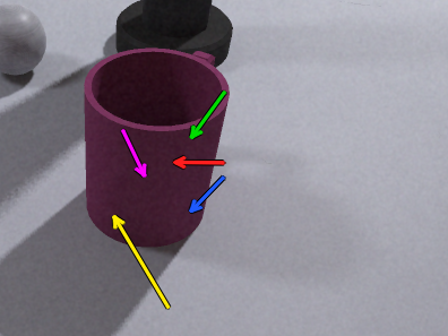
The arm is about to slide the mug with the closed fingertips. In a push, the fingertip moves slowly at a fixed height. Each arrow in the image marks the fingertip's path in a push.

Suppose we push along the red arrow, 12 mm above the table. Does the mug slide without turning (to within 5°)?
No
